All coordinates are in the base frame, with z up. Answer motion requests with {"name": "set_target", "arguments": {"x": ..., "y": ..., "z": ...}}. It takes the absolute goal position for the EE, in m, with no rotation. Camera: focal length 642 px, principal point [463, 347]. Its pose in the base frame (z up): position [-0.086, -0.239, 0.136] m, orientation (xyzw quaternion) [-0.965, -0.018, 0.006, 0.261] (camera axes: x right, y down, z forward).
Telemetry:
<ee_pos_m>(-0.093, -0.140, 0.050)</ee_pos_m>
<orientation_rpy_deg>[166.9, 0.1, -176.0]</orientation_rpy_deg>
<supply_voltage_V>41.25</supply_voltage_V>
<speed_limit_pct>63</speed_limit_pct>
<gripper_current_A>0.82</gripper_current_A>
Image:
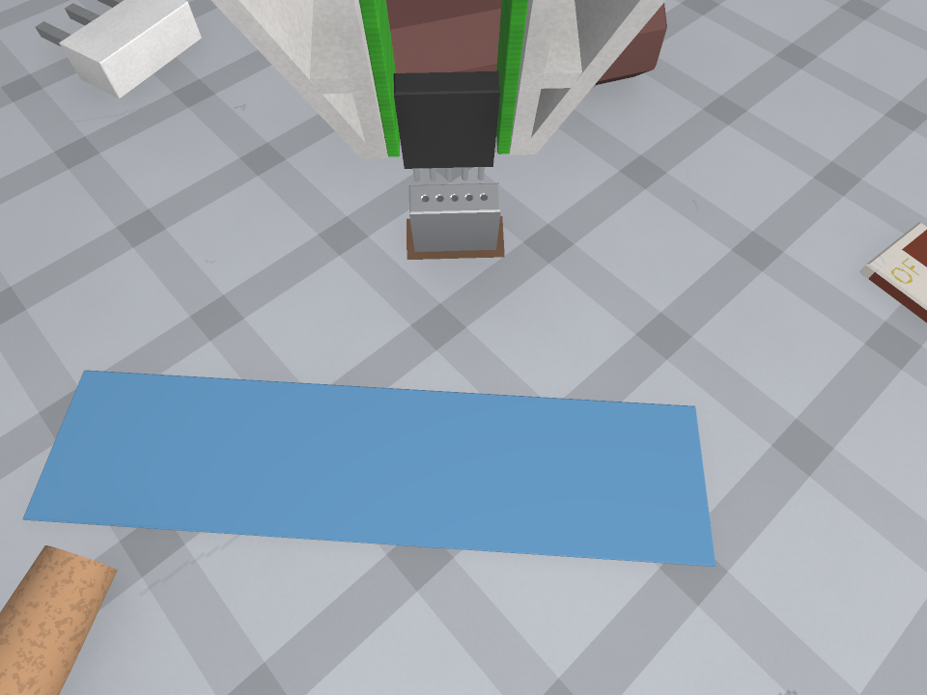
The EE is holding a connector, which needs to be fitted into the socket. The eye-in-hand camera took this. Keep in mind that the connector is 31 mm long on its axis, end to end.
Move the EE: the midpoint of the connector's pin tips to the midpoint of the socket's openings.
{"name": "set_target", "arguments": {"x": -0.092, "y": -0.135, "z": 0.039}}
